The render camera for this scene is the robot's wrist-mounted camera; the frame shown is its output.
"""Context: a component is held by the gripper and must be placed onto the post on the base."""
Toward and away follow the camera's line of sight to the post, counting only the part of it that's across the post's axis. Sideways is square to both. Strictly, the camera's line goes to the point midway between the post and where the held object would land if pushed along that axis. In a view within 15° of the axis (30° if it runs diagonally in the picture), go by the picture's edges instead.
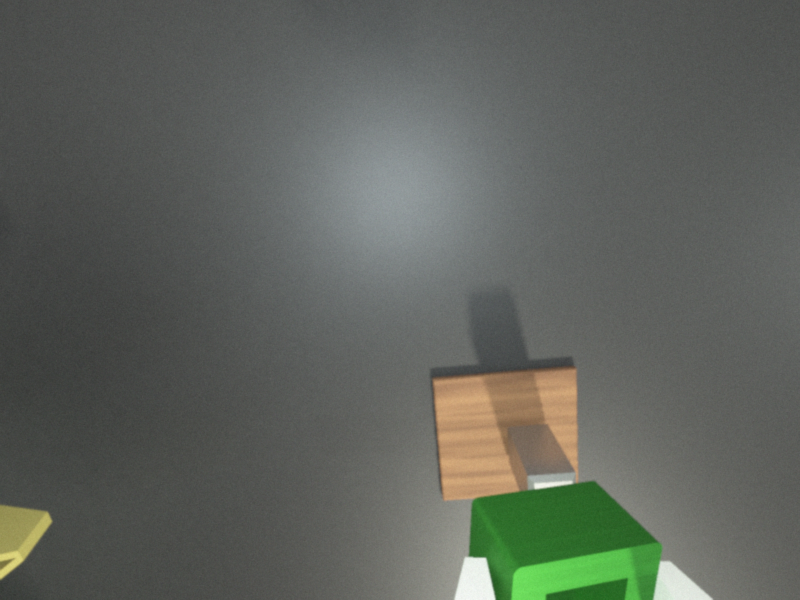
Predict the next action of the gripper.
Swing the component's tail end 13° left and 6° toward the camera, pivoting on its leading end. Twist it 6° counterclockwise, as seen from its tail end. Shift the component 9.7 mm right and 27.6 mm away from the camera. Then push it straight on.

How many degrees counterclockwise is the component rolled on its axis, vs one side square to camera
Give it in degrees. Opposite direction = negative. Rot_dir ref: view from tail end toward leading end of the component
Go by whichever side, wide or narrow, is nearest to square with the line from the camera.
-33
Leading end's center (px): (530, 546)
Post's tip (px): (553, 498)
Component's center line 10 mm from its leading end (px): (557, 585)
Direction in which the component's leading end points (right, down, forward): [-0.23, -0.23, 0.95]
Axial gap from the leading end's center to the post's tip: 46.1 mm
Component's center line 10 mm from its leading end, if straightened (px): (544, 585)
